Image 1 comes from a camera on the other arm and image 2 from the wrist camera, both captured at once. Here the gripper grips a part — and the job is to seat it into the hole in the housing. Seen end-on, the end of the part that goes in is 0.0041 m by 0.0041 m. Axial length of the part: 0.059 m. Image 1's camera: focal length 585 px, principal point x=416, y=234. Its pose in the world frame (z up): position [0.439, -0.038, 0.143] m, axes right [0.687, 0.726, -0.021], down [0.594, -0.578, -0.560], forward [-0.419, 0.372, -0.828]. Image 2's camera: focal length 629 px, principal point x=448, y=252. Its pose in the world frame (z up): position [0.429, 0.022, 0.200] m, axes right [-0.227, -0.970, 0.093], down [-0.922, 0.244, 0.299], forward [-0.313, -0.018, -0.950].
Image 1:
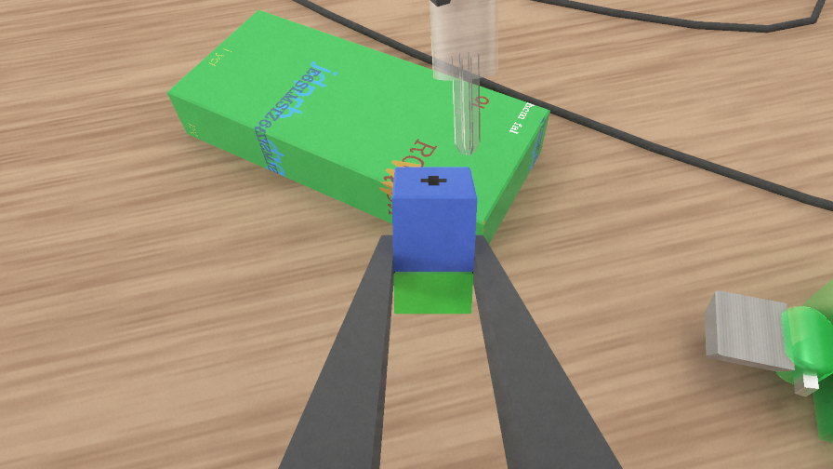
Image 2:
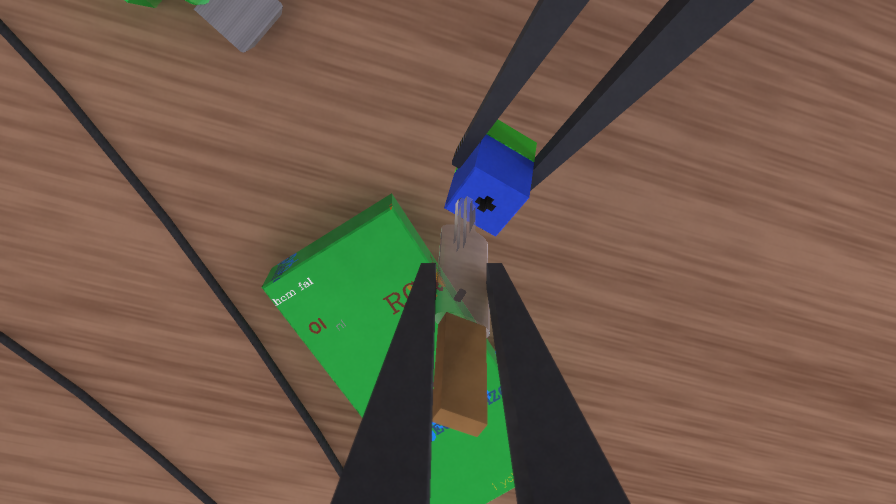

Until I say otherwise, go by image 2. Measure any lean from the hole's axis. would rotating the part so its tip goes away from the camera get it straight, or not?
no
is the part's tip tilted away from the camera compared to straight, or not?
yes
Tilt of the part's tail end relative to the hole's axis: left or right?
right
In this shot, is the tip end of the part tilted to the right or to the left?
It's tilted to the left.
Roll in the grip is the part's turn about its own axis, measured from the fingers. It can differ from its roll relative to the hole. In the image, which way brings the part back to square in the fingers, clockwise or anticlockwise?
anticlockwise
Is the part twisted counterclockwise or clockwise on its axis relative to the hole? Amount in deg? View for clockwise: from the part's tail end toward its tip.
4° counterclockwise
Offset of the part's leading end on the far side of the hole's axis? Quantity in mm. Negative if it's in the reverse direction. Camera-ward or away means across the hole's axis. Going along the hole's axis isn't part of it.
-4.3
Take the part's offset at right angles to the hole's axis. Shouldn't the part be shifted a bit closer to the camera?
No
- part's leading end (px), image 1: x=467, y=152
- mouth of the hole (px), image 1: x=433, y=180
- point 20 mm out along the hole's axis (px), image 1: x=435, y=65
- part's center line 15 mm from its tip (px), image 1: x=465, y=65
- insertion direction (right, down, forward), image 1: [0.00, 0.89, 0.45]
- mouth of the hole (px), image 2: x=485, y=204
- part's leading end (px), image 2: x=465, y=201
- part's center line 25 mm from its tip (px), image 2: x=463, y=272
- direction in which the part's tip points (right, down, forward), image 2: [0.04, -0.59, 0.80]
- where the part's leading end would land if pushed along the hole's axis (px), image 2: x=469, y=184
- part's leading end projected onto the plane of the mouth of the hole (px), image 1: x=466, y=186
